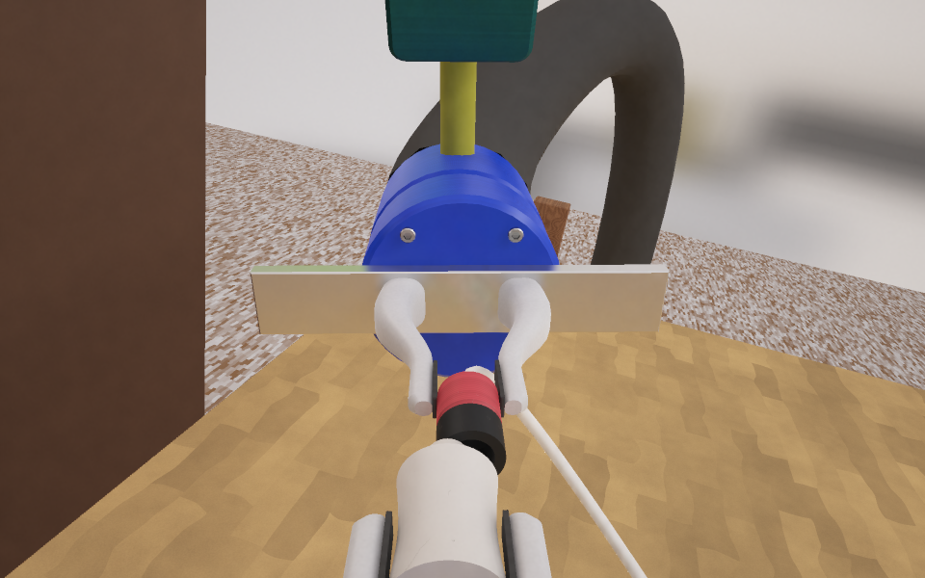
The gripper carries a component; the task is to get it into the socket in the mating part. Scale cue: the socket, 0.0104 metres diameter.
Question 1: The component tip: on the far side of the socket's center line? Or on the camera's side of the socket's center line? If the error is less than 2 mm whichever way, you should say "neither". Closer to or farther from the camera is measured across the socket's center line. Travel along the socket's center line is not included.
neither
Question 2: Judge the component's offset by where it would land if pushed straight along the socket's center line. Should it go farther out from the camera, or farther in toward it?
Farther out from the camera, 1 mm.
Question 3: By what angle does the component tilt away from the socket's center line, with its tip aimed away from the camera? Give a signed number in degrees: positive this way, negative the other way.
0
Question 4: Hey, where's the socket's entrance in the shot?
(470, 458)
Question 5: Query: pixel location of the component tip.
(447, 454)
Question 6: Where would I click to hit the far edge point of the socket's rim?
(471, 477)
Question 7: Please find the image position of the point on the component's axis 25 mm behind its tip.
(447, 551)
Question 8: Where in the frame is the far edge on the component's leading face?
(448, 470)
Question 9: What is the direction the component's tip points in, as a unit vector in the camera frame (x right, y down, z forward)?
[-0.02, -0.43, 0.90]
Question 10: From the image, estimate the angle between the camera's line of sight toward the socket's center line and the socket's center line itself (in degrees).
41°
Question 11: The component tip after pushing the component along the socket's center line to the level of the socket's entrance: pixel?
(447, 454)
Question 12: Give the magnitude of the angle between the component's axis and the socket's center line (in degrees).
0°
